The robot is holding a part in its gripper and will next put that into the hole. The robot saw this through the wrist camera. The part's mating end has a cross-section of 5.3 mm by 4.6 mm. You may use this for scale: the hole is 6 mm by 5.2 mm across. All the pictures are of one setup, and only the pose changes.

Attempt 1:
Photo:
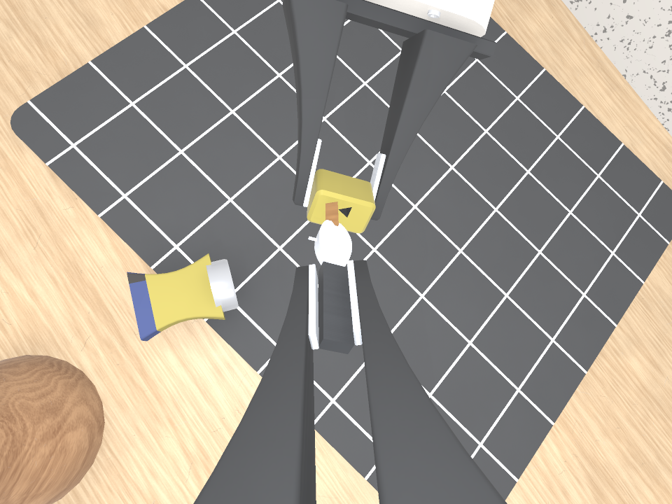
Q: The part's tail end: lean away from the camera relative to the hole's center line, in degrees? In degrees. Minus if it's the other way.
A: 1
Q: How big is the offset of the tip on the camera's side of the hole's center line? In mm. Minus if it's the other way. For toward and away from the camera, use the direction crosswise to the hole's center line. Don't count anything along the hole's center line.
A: 4.0
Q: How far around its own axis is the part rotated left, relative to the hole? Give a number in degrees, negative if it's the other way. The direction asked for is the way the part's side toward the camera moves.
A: -2
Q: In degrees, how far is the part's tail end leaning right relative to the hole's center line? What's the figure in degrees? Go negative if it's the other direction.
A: -1
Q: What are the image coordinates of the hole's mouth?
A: (345, 211)
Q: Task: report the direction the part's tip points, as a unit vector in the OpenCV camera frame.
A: [-0.02, -0.68, 0.74]
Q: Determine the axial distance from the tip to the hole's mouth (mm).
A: 0.2

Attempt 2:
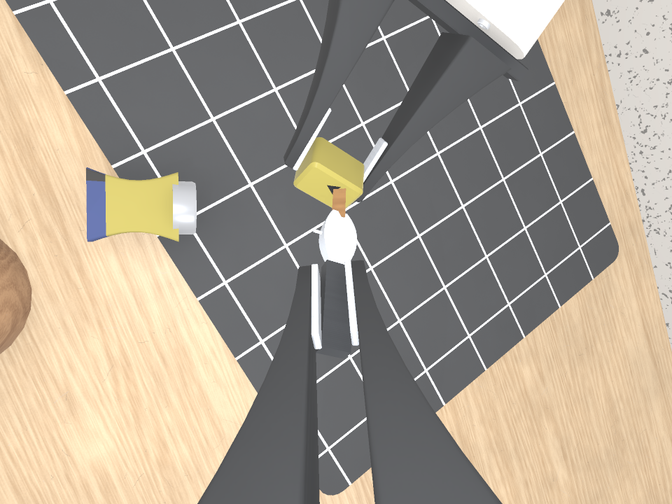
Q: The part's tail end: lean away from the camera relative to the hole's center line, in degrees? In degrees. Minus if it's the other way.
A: 1
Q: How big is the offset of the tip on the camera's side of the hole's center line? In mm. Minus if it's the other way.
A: 4.5
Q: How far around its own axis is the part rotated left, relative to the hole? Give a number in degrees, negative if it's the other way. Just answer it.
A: 13
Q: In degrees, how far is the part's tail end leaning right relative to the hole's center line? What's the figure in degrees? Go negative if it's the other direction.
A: 3
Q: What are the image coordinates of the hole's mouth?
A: (333, 189)
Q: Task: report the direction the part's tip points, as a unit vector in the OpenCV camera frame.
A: [0.04, -0.79, 0.61]
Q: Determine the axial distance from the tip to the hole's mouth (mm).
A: 5.6

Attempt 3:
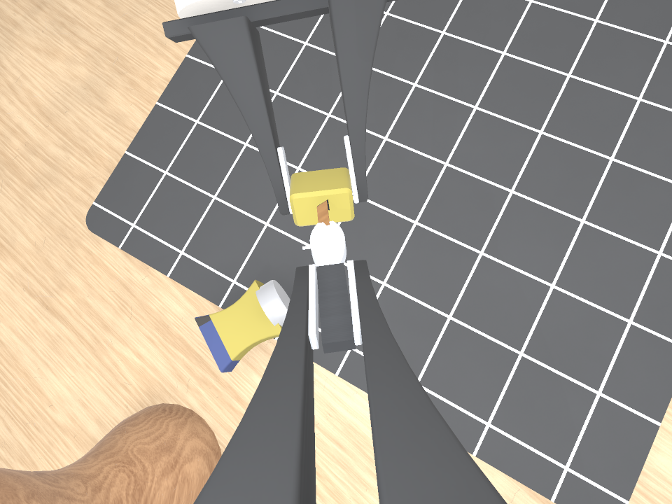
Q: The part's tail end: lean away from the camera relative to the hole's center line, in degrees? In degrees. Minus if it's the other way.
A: 1
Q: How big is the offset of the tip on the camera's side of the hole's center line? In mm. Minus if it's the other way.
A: 1.3
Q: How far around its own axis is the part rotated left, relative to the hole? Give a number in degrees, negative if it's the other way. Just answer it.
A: 0
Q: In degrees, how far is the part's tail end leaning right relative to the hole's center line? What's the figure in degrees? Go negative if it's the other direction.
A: 2
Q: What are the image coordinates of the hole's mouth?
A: (324, 205)
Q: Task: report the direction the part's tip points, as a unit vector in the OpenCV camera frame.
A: [-0.08, -0.67, 0.73]
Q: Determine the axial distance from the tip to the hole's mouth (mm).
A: 2.1

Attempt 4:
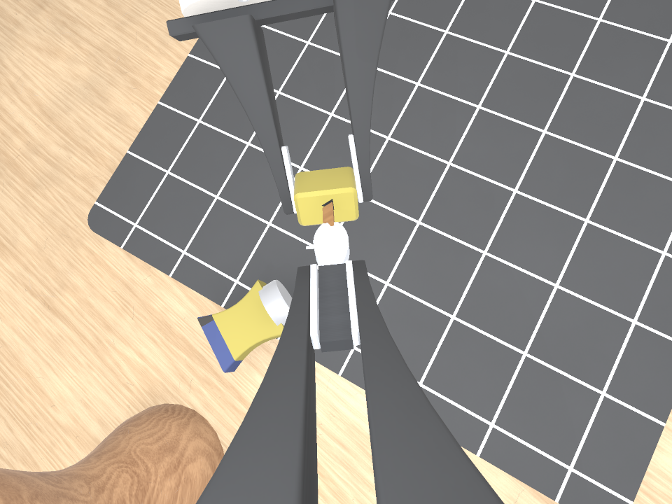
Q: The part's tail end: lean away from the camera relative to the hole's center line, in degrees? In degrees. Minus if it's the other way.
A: 0
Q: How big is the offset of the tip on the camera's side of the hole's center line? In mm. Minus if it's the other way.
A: 0.0
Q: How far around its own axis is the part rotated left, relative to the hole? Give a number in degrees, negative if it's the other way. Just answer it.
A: 0
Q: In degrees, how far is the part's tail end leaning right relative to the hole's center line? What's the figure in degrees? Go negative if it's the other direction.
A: 0
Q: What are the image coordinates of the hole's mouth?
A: (329, 204)
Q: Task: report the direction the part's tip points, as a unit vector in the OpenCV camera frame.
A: [-0.04, -0.66, 0.75]
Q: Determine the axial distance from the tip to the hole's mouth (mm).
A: 1.5

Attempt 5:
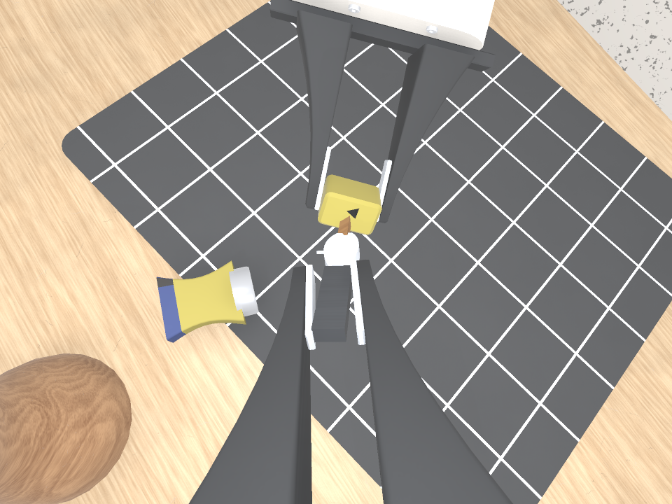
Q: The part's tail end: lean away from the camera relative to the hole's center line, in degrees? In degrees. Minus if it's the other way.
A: -6
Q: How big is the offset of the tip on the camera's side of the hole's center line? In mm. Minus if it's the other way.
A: 3.2
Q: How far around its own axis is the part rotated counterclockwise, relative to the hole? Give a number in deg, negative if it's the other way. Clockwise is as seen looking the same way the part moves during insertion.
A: 22
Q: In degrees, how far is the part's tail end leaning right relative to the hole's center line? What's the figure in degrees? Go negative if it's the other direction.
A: -4
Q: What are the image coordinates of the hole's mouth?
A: (353, 212)
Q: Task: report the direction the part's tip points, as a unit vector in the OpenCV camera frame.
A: [0.10, -0.53, 0.84]
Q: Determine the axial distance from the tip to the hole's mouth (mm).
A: 11.5

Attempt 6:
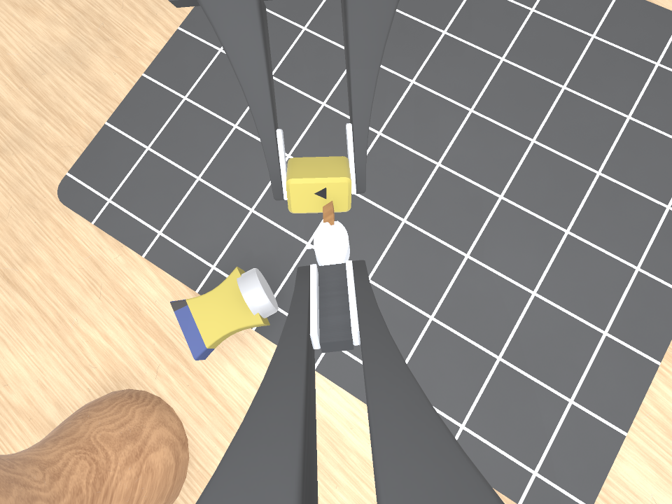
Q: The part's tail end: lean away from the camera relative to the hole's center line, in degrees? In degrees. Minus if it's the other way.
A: 0
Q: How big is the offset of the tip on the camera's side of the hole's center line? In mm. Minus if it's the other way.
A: -6.3
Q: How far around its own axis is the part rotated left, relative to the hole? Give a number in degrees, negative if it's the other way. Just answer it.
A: 7
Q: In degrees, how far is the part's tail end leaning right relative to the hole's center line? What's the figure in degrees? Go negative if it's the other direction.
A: 0
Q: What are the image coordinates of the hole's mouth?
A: (322, 193)
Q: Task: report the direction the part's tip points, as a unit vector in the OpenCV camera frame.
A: [-0.04, -0.67, 0.74]
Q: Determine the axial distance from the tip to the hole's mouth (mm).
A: 0.2
